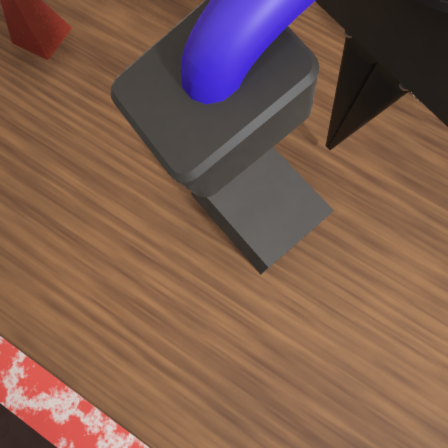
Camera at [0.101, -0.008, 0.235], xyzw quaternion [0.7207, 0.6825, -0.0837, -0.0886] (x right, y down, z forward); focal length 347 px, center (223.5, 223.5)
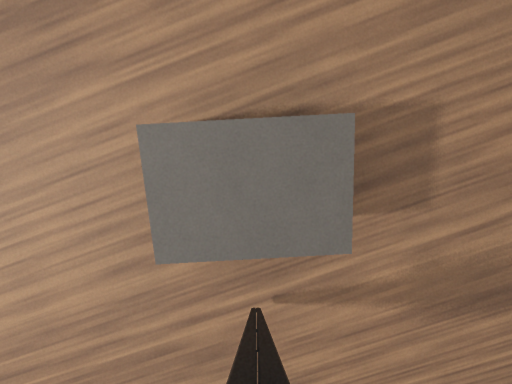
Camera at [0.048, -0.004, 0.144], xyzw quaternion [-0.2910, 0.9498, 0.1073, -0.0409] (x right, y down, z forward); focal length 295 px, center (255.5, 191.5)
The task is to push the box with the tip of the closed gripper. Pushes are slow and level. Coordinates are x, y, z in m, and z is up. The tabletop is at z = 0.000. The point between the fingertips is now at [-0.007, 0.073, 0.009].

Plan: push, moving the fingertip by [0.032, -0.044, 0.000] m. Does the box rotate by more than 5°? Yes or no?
No
